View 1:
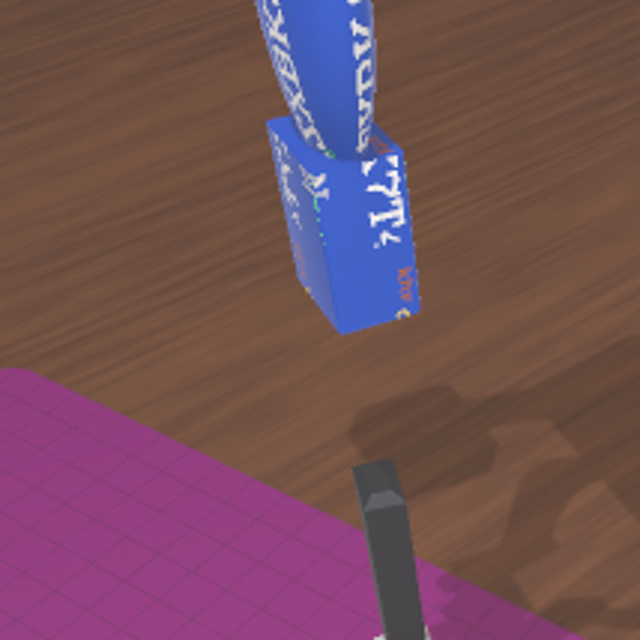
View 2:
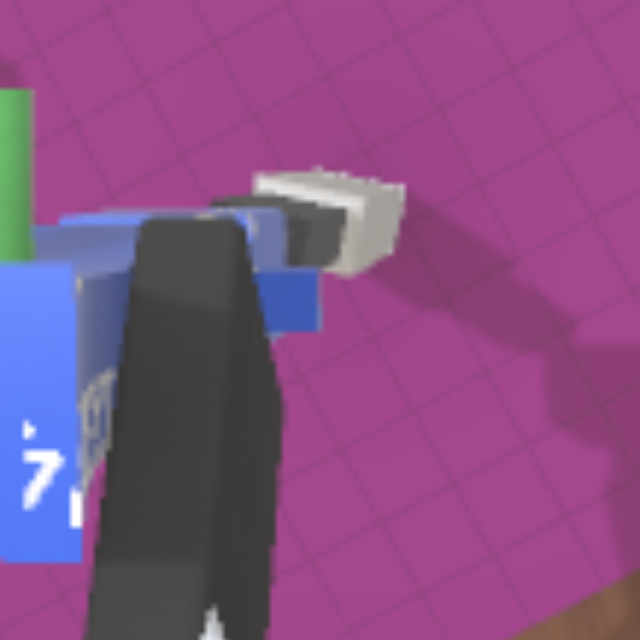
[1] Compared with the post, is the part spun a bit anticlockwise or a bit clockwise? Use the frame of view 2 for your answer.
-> anticlockwise

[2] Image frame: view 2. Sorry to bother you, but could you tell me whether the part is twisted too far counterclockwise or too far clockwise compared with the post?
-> Counterclockwise

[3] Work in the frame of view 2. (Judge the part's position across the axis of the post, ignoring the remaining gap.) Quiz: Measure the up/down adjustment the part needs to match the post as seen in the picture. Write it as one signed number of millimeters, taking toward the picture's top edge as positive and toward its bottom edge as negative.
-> +1.6 mm

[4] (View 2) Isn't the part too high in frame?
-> No
